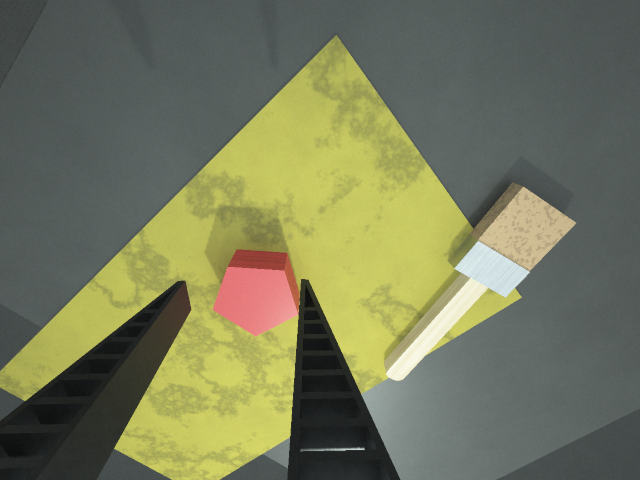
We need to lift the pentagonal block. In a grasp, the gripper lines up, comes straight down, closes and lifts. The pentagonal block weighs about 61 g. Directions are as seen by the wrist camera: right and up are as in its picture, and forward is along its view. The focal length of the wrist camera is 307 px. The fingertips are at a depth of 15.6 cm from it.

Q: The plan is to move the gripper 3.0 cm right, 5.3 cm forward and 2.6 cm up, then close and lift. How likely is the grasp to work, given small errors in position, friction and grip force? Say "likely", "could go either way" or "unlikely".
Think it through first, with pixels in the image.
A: Open fingertips: [266, 242] and [350, 242]
Their height above the table: 1.9 cm
Way in: clear.
Between the pads: nothing. They close 0.7 cm to the side of it.
Answer: unlikely
